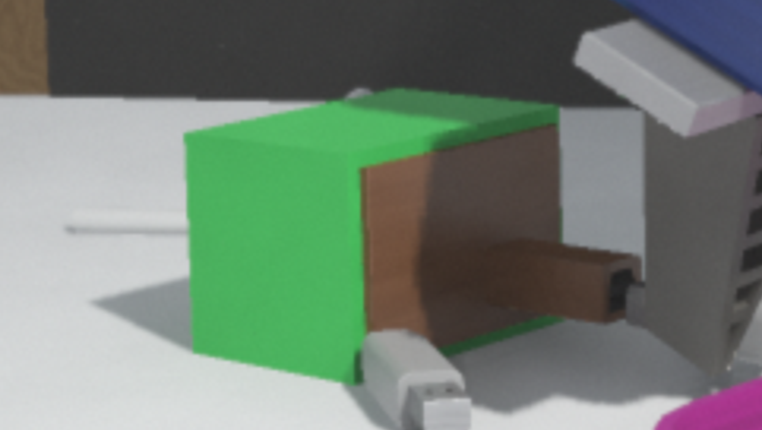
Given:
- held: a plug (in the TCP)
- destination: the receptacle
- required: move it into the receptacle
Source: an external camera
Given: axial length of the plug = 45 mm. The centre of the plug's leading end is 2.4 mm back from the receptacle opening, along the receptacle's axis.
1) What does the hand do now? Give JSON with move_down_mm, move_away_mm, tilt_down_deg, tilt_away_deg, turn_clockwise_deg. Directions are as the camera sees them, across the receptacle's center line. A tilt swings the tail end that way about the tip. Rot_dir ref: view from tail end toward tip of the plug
{"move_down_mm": -1.4, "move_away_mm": -2.9, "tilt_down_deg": -2, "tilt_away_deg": 11, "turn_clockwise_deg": 3}
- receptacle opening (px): (622, 289)
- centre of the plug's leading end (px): (641, 300)
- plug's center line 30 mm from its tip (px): (756, 325)
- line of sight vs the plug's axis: 43°
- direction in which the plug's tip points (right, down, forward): [-0.57, -0.05, 0.82]
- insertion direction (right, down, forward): [-0.72, -0.05, 0.69]
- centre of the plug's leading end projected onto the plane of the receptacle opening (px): (630, 298)
